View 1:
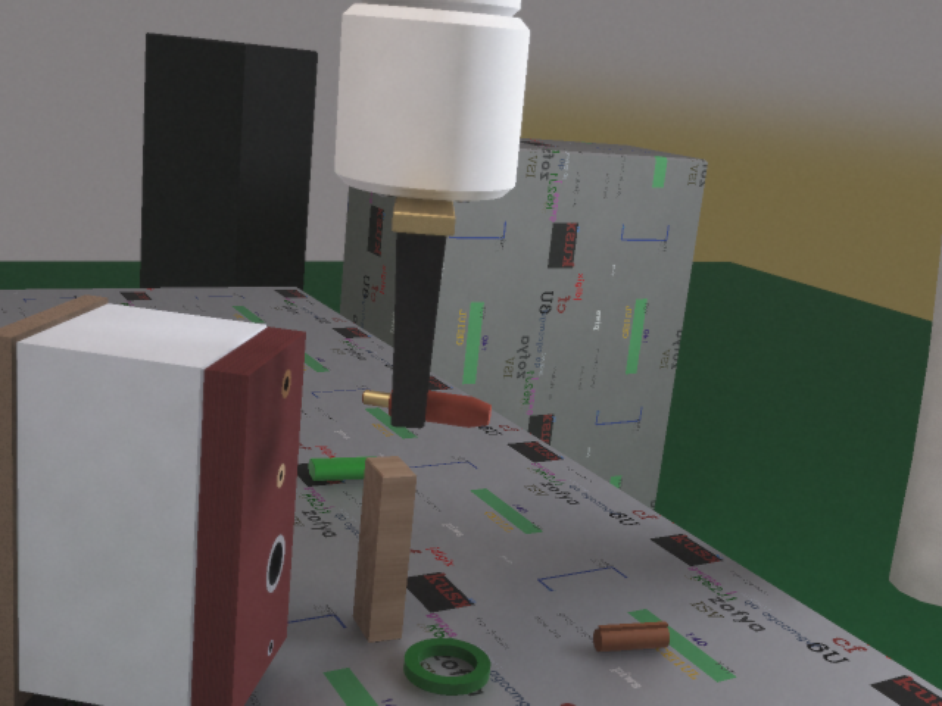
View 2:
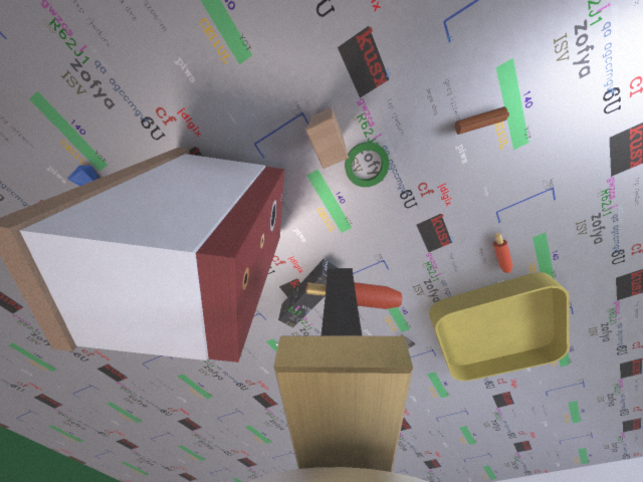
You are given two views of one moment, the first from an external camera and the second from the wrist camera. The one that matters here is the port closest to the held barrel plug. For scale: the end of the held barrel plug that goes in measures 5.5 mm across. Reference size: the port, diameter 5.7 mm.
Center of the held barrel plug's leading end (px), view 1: (363, 396)
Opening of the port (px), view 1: (286, 383)
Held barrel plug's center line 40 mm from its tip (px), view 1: (469, 412)
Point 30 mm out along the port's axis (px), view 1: (364, 394)
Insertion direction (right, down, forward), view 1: [-0.98, -0.13, 0.11]
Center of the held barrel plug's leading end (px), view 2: (306, 287)
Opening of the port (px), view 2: (245, 278)
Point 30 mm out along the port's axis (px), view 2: (306, 286)
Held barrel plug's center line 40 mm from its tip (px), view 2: (385, 297)
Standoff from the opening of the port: 29.7 mm
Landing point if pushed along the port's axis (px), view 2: (245, 280)
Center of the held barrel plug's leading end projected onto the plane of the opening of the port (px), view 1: (285, 385)
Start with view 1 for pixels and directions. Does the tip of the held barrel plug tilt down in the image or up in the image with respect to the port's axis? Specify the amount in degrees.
0 degrees
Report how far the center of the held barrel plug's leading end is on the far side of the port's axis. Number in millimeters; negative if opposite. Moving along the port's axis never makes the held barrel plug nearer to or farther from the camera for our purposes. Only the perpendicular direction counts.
-1.2
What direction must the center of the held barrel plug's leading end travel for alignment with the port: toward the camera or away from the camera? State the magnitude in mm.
Away, 1.2 mm
